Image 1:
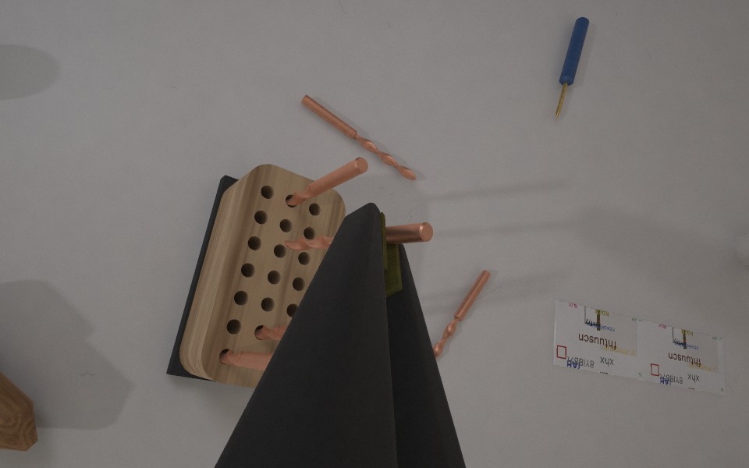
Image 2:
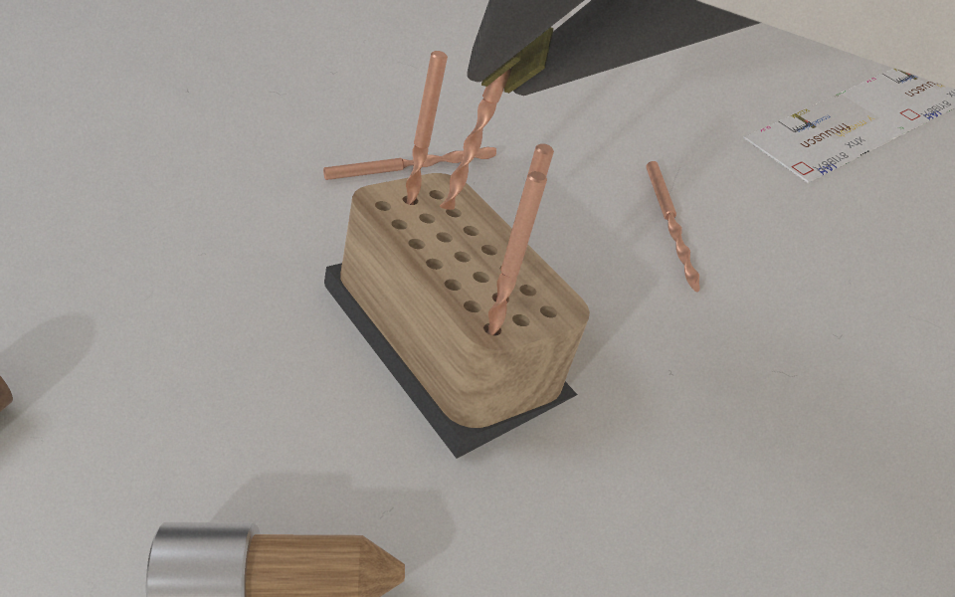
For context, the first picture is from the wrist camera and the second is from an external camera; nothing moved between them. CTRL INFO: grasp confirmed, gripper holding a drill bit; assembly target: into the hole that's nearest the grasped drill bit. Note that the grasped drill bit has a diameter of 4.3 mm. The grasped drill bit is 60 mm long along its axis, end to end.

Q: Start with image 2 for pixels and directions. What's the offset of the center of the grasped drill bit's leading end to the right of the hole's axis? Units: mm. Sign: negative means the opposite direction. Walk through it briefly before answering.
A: Leading end at (447, 207), hole at (444, 237)
Gap along the axis ≈ 10.0 mm
Pushed straight in, it lands at (440, 237)
Its miss has a component of 4.1 px left
Scale that way ≈ 3.71 px/mm
Offset = 4.1 / 3.71 = 1.1 mm
Final answer: -1.1
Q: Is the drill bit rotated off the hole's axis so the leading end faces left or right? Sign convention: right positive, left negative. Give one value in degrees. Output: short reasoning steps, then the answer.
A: Leading end at (447, 207)
30 mm back along its center line: (486, 110)
If it were straight, that would be at (470, 107)
The difference has a component of 16.2 px right
At about 4.11 px/mm, that's 16.2 / 4.11 = 3.9 mm
Its tail end leans asin(3.9 / 30) = 7° that way, so its leading end points left
Final answer: -7
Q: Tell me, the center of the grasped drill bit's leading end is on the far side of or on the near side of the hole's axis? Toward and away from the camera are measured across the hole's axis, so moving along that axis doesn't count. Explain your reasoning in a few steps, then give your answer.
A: Image 2: leading end at (447, 207), hole at (444, 237)
Image 1: leading end at (289, 244), hole at (280, 251)
Let g be the gap along the axis, d the offset away from image 2's camera, and s the offset to the right in image 2
s ≈ -1.1 mm
In image 2 it looks 7.8 mm out along the axis: 0.81 g + 0.58 d = 7.8
In image 1 it looks 3.3 mm out along the axis: 0.41 g + 0.88 d + 0.25 s = 3.3
Solving: g = 10.1 mm, d = -0.6 mm
Final answer: Near side
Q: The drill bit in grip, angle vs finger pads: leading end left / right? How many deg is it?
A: 0 degrees
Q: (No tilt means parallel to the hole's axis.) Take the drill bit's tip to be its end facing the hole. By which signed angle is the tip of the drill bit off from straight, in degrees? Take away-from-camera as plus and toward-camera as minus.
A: -2°
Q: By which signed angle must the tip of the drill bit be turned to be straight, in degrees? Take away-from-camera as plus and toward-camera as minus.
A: +2°
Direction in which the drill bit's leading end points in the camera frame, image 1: [-0.63, 0.06, 0.77]
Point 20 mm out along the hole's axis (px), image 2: (458, 175)
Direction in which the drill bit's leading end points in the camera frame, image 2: [-0.34, 0.73, 0.59]
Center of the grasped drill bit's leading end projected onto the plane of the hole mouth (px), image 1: (276, 249)
